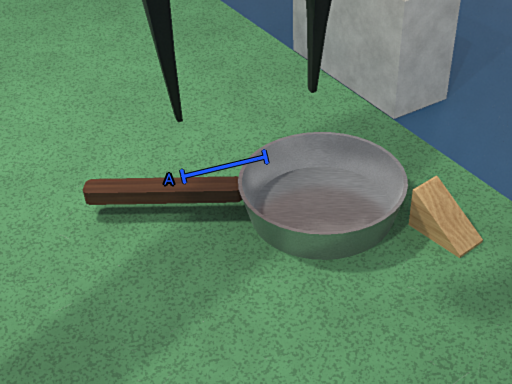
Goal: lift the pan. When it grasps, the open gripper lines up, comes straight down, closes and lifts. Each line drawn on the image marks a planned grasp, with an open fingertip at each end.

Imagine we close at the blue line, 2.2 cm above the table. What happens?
A finger hits the pan on the way in.
